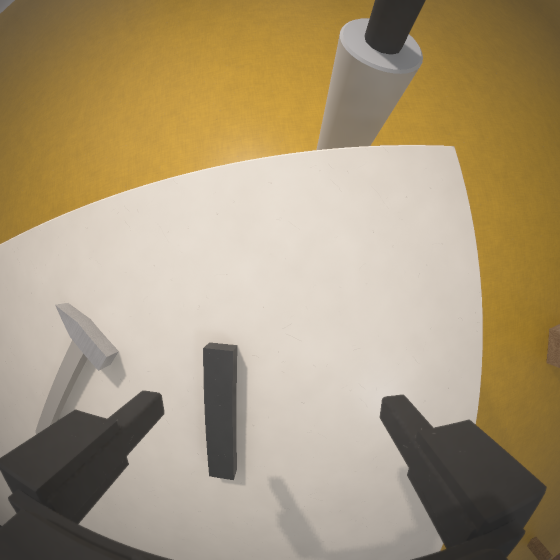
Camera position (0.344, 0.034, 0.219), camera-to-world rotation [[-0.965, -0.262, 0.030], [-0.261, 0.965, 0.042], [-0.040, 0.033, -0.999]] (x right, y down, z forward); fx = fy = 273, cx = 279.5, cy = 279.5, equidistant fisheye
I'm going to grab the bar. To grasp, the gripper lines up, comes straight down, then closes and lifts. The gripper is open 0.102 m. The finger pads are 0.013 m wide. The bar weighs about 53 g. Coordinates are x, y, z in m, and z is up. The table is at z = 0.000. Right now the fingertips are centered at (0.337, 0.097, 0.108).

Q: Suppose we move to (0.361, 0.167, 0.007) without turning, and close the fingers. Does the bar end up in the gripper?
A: Yes.

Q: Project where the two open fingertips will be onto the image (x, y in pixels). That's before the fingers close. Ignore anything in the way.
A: (177, 407) and (289, 414)

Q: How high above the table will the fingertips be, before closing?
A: 0.007 m
